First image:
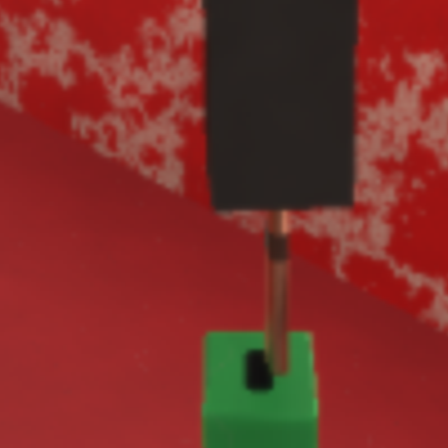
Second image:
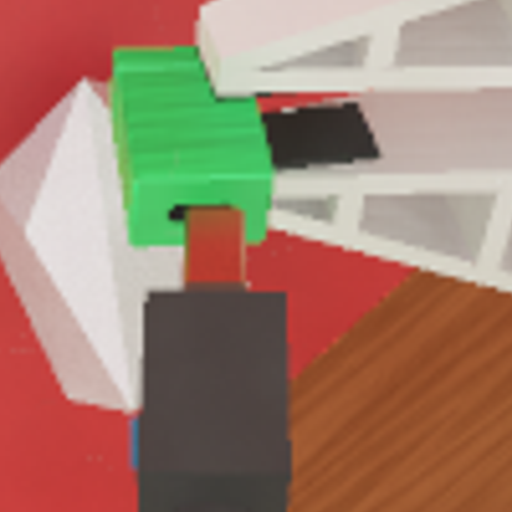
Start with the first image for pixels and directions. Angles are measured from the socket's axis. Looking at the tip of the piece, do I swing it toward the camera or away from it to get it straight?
Away
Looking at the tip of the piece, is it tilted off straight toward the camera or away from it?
Toward
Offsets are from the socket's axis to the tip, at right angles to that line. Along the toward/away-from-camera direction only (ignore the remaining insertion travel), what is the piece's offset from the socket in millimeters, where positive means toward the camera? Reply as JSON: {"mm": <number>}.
{"mm": 1.1}
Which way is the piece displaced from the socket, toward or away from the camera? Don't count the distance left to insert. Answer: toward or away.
toward
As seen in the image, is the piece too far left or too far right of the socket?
Too far right
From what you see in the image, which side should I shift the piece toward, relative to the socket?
The left
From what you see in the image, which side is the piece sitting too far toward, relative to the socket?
The right
